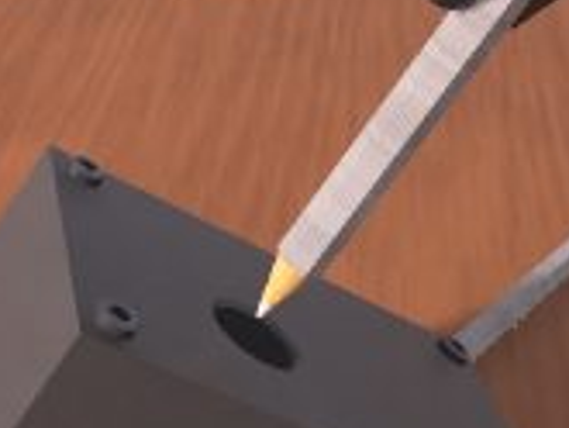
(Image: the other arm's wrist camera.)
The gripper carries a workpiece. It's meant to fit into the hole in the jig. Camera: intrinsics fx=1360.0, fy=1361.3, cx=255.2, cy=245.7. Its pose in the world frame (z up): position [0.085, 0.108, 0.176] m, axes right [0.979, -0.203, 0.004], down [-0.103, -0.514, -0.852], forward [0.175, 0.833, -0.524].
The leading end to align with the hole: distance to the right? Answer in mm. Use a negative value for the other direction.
1.3

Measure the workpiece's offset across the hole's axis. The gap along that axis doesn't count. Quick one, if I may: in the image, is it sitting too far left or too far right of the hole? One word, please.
left

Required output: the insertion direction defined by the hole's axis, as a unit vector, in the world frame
[-0.56, 0.00, -0.83]

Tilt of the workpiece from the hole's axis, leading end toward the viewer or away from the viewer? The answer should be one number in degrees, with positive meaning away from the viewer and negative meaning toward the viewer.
0

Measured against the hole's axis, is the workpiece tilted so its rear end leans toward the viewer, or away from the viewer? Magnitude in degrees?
0°

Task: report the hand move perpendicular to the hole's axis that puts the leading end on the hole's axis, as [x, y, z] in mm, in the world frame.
[2.1, 1.7, -1.4]

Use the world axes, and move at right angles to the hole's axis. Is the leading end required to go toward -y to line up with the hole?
no

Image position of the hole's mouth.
(256, 333)

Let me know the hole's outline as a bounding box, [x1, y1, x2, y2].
[216, 302, 295, 366]

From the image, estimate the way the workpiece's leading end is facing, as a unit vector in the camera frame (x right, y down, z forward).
[-0.55, 0.76, 0.34]

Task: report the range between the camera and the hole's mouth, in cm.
20.2 cm

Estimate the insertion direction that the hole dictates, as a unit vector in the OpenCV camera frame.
[-0.56, 0.76, 0.33]

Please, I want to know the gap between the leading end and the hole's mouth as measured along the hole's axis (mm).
3.6 mm

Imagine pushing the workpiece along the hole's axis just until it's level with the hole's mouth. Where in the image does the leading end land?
(245, 334)
